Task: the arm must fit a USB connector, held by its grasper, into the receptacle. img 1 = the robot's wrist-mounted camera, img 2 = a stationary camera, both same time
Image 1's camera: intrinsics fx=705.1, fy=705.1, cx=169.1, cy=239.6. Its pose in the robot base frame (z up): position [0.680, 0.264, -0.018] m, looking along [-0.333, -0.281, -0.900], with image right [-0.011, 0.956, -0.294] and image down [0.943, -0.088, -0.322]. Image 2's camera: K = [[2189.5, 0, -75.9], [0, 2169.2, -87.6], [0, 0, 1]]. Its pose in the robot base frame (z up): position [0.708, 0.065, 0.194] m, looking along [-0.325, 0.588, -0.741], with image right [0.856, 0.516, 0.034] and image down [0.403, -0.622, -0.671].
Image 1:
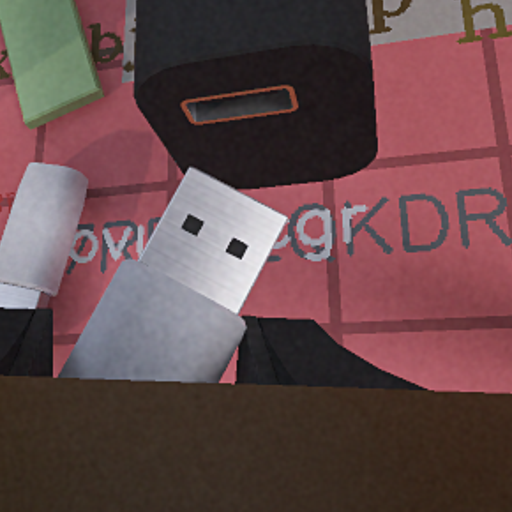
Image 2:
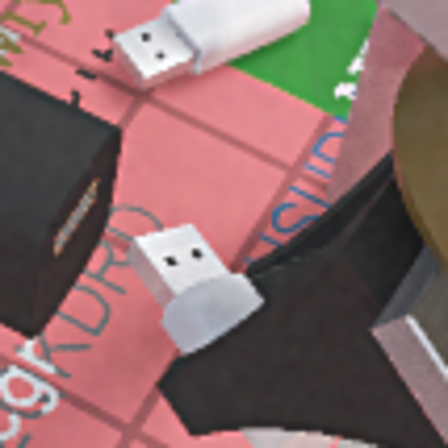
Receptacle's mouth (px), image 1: (239, 105)
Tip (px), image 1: (237, 195)
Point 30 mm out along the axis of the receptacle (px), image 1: (245, 350)
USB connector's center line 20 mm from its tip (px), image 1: (150, 357)
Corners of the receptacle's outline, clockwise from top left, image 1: (184, 102), (287, 87), (293, 108), (195, 122)
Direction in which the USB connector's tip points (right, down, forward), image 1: [0.48, -0.87, 0.15]
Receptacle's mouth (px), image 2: (75, 217)
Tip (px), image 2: (157, 239)
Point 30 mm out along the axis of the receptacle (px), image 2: (248, 304)
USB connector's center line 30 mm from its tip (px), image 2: (271, 390)
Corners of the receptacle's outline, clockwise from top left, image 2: (95, 181), (92, 199), (55, 254), (57, 236)
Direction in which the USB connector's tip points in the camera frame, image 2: [-0.49, -0.66, 0.57]
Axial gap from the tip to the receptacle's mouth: 13.7 mm
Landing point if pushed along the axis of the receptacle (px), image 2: (79, 200)
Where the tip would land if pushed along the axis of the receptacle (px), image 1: (235, 86)
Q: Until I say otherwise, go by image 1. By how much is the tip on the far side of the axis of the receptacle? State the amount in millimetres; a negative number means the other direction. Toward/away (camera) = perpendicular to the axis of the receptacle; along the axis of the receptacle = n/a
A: -4.3
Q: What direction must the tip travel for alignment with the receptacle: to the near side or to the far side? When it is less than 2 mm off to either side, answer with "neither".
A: Far side
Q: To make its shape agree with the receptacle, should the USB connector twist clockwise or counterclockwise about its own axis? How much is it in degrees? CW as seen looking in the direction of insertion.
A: Counterclockwise, 19.4°
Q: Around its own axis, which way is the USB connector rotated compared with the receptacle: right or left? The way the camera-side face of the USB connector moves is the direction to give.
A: Right
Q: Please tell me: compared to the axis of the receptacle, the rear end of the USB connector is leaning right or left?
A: Left
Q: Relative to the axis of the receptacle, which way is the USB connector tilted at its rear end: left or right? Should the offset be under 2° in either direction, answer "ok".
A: Left
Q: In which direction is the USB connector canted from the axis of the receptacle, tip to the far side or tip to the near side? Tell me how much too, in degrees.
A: Near side, 6.3°
